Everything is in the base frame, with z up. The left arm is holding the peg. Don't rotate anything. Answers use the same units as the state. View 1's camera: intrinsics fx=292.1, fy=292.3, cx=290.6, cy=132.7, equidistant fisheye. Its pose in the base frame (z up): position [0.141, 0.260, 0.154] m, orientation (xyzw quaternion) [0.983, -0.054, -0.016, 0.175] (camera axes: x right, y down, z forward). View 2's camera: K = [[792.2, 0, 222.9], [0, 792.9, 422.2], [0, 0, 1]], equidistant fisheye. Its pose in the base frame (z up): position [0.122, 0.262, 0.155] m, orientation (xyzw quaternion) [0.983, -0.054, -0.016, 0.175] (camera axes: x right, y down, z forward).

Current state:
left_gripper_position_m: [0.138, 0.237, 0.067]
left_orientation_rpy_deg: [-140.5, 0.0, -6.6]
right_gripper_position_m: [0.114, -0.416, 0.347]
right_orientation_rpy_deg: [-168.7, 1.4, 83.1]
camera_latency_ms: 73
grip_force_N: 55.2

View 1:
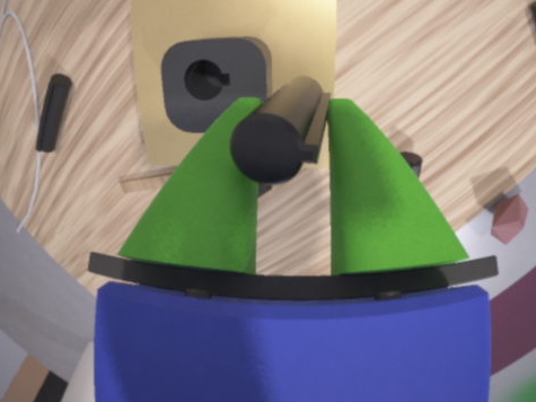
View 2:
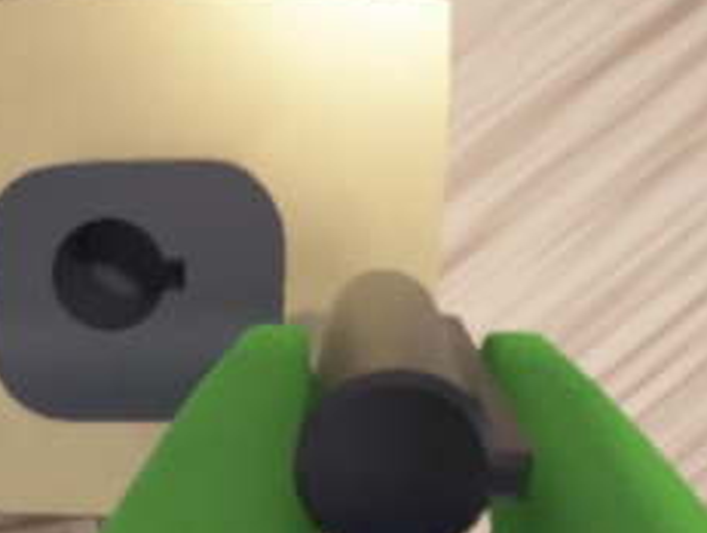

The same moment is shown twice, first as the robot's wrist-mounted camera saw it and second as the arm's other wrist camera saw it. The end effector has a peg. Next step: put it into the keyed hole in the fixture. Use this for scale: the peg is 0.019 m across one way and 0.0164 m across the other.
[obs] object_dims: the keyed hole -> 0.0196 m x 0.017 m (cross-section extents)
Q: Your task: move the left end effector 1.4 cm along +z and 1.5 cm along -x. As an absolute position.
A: [0.123, 0.237, 0.081]
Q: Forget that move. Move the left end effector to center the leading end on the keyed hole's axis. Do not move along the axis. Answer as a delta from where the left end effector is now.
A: [-0.039, 0.011, 0.000]
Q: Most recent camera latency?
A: 73 ms
